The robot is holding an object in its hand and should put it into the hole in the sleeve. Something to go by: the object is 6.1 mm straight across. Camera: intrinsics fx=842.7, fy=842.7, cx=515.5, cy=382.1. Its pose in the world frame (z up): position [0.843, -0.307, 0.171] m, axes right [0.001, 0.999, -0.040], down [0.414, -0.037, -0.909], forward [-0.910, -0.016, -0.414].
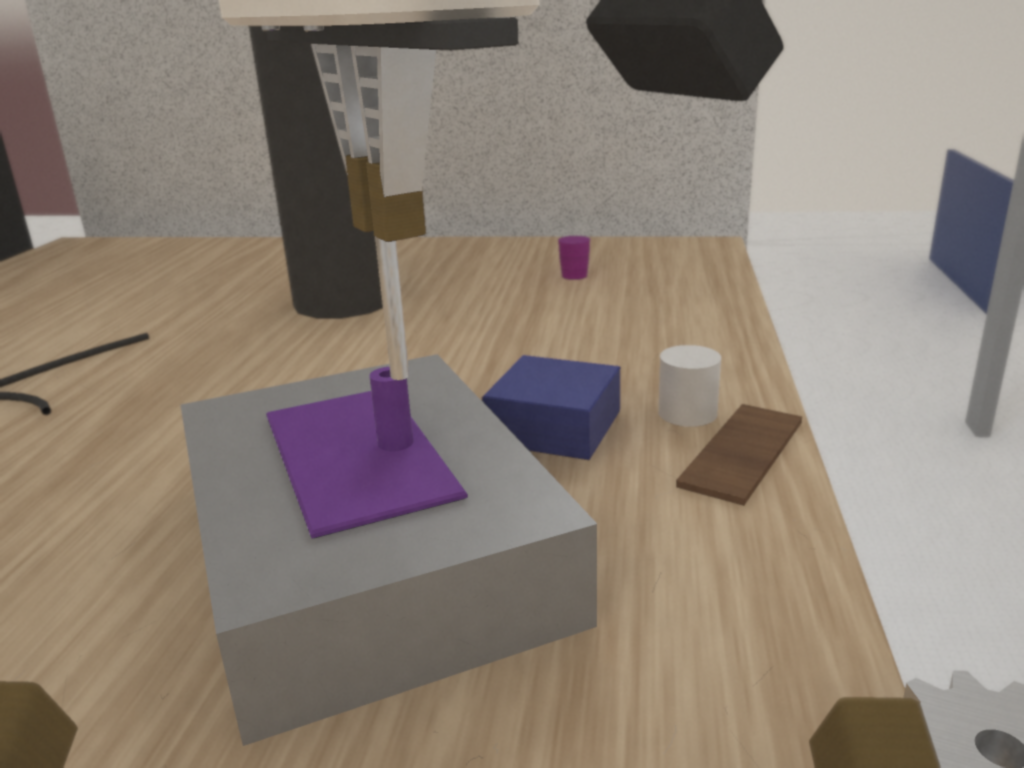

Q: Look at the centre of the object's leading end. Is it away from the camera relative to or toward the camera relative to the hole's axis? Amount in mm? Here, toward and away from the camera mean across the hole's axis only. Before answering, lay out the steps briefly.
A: Tip at [400, 375], hole at [387, 373]
Gap along the axis ≈ 7.5 mm
Pushed straight in, it lands at [402, 396]
Its miss has a component of 24.1 px toward the camera
Scale that way ≈ 1.18 px/mm
Offset = 24.1 / 1.18 = 20.4 mm
Answer: toward, 20.4 mm
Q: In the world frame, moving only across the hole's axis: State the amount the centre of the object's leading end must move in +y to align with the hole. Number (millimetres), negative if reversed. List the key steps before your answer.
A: Move right ≈ -4.0 mm, along [-0.17, 0.98, 0.00]
Move away from the camera ≈ 20.4 mm, along [-0.98, -0.17, 0.00]
y: -4.0 × 0.98 + 20.4 × -0.17 = -7.4 mm
Answer: -7.4
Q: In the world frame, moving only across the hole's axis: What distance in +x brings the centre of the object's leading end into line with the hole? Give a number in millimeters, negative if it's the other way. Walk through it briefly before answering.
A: Move right ≈ -4.0 mm, along [-0.17, 0.98, 0.00]
Move away from the camera ≈ 20.4 mm, along [-0.98, -0.17, 0.00]
x: -4.0 × -0.17 + 20.4 × -0.98 = -19.3 mm
Answer: -19.3
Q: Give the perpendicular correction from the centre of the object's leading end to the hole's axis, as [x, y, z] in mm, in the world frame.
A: [-19.4, -7.5, 0.0]
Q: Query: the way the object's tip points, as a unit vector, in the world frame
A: [0.00, 0.00, -1.00]
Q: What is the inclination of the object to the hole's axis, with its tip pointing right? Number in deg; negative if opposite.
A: 0
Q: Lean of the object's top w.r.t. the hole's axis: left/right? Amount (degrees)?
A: 0°
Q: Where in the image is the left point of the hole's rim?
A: [378, 374]
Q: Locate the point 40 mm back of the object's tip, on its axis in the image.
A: [387, 258]
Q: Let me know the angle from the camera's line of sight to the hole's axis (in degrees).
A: 67°
